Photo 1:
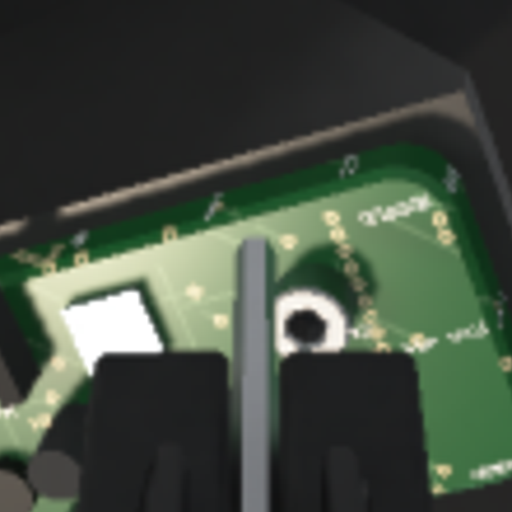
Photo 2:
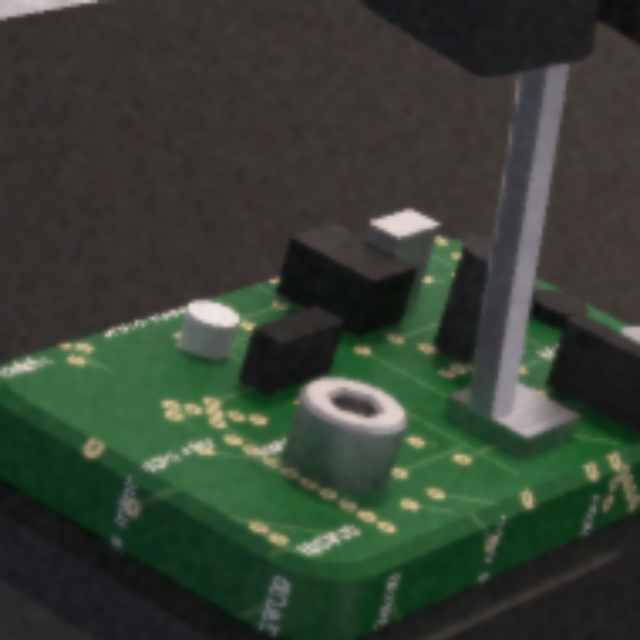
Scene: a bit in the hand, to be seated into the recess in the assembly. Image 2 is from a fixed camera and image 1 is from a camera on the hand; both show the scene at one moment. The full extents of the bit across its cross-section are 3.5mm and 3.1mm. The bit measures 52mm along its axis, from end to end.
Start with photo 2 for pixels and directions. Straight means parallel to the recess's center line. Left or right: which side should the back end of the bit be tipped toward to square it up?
Right
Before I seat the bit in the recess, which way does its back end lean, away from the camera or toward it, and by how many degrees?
Toward the camera, by 8.7 degrees.
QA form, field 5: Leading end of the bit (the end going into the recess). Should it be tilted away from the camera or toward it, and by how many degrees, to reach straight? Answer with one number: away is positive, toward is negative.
-8.7°
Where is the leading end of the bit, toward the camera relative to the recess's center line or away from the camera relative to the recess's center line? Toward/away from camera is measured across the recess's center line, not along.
Toward
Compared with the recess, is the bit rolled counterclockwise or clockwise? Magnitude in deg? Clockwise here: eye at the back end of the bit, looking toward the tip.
Can't tell exactly from this view: somewhere between 42.0° clockwise and 10.0° clockwise. A closer look or another angle would help.
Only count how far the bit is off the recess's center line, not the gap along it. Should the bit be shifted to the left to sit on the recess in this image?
Yes
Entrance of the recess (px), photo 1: [306, 329]
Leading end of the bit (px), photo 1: [255, 251]
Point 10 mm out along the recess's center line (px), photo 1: [286, 385]
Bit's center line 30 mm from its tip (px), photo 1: [254, 429]
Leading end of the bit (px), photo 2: [489, 408]
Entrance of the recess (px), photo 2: [355, 402]
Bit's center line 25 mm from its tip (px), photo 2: [539, 98]
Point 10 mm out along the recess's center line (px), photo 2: [392, 279]
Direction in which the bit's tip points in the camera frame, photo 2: [-0.13, 0.87, 0.48]
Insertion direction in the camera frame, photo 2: [-0.27, 0.90, 0.34]
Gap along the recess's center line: 4.7 mm
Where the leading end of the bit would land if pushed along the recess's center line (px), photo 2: [471, 467]
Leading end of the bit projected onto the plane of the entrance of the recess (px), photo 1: [265, 227]
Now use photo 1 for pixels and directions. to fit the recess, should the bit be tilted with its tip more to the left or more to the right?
right
